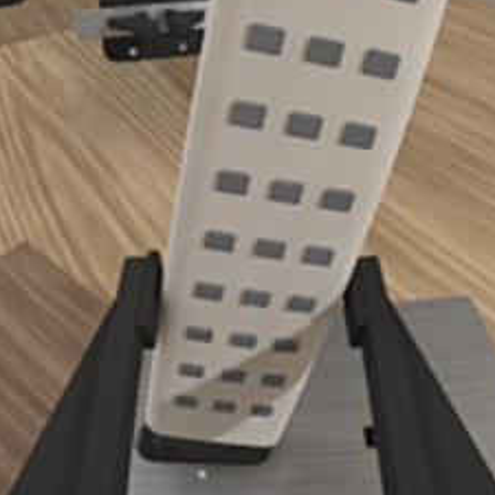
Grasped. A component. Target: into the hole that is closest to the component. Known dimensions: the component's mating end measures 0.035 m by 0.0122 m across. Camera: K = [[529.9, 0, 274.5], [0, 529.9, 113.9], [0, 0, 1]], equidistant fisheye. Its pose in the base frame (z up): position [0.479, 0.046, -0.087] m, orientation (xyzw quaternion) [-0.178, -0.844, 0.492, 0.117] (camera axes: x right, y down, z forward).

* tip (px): (213, 422)
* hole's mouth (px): (203, 442)
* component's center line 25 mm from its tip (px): (230, 365)
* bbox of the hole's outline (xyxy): [137, 421, 271, 463]
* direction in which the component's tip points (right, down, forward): [-0.22, 0.90, 0.38]
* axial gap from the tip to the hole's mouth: 8.7 mm
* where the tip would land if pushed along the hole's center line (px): (215, 439)
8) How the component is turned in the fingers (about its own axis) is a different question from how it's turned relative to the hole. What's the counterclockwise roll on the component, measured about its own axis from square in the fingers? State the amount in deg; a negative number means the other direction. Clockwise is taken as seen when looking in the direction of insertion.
1
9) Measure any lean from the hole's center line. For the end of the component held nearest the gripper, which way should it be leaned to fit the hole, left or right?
left
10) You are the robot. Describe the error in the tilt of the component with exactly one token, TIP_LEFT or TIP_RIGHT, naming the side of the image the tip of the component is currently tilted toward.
TIP_LEFT
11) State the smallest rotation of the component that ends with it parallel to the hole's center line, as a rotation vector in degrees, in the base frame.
[4, 11, 1]
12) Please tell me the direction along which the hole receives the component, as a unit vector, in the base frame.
[0.04, 0.10, -0.99]
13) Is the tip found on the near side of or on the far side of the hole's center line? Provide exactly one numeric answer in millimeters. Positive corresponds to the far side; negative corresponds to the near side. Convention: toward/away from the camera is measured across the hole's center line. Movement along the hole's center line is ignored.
0.6
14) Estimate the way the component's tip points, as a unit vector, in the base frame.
[0.23, 0.02, -0.97]
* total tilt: 12°
